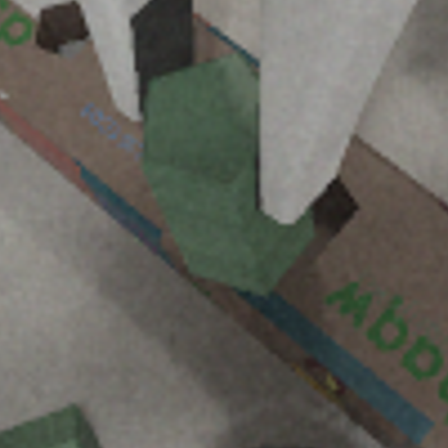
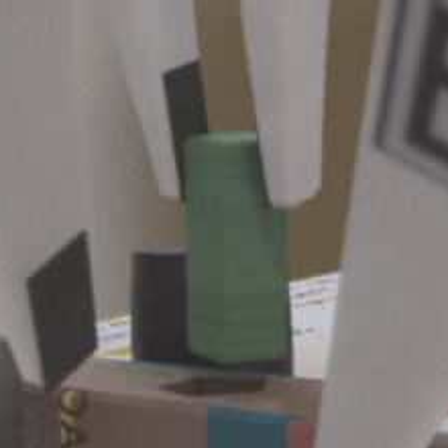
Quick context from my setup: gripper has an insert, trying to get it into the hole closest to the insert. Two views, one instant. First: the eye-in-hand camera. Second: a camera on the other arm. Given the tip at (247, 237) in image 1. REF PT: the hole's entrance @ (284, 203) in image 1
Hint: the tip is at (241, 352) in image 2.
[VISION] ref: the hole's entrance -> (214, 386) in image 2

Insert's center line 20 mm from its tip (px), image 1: (232, 190)
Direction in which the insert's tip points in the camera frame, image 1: [0.13, 0.40, 0.91]
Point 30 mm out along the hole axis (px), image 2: (209, 240)
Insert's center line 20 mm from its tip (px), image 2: (241, 259)
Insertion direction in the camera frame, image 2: [0.04, 0.97, 0.26]
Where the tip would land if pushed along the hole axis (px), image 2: (242, 379)
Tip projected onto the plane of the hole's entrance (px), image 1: (250, 245)
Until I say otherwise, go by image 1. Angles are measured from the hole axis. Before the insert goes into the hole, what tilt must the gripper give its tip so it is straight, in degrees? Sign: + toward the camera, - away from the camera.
-7°
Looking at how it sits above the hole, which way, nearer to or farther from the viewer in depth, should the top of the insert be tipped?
Toward the viewer
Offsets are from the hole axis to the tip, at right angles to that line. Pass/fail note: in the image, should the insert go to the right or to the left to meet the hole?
To the right
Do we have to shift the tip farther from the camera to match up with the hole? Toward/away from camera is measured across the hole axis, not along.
Yes
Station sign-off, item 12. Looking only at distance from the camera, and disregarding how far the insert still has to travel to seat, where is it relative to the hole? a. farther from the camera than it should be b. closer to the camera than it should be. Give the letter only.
b
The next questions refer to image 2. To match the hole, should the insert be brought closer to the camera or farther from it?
Closer
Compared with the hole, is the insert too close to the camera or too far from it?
Too far
